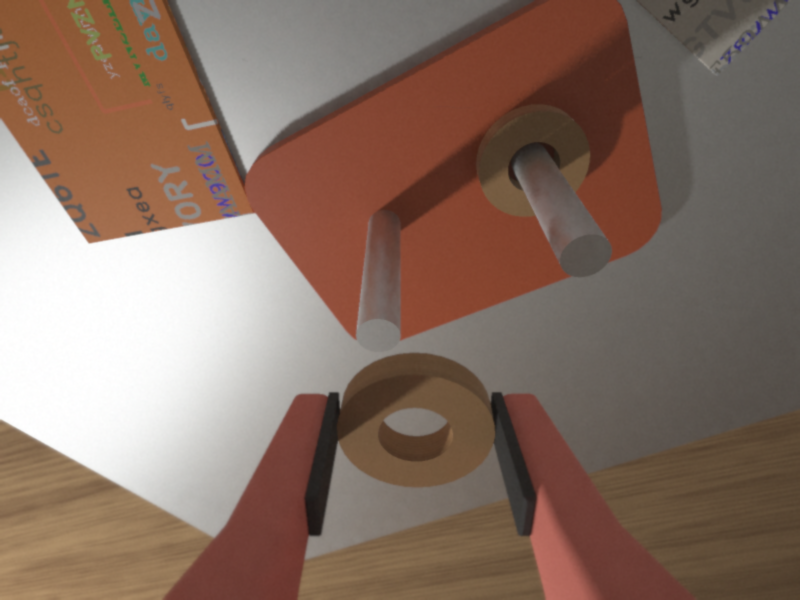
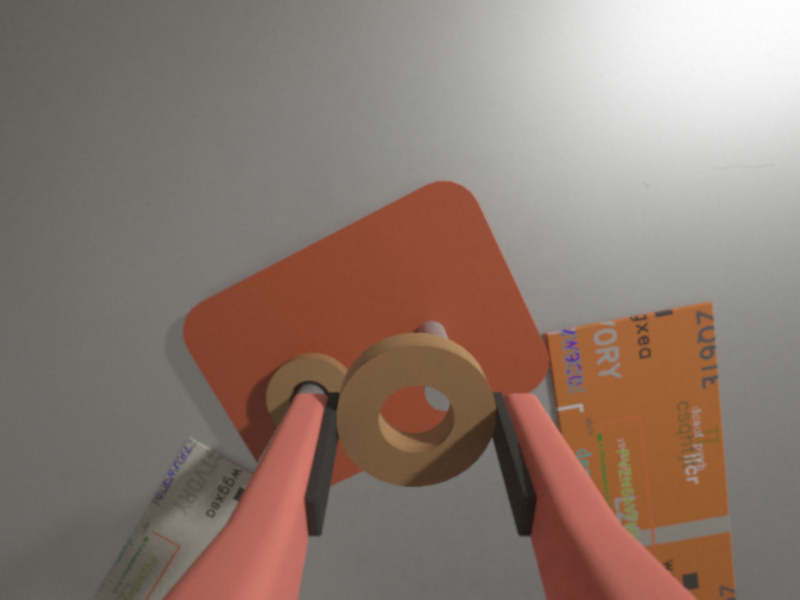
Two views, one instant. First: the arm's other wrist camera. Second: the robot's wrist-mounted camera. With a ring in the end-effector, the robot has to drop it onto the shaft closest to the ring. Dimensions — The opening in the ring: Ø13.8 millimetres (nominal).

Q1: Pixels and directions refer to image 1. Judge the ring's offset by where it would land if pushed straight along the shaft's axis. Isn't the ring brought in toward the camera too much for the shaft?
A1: No
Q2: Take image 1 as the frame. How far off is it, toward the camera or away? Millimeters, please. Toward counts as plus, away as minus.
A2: -4 mm
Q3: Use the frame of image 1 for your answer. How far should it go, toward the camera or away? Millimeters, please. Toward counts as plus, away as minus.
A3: +4 mm
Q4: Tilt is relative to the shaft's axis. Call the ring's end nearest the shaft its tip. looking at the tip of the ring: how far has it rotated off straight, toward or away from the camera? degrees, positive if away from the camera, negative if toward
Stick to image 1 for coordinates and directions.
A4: +7°
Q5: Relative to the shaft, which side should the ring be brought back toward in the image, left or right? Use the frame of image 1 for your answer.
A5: Left
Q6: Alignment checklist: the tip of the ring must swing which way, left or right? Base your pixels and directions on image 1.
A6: left
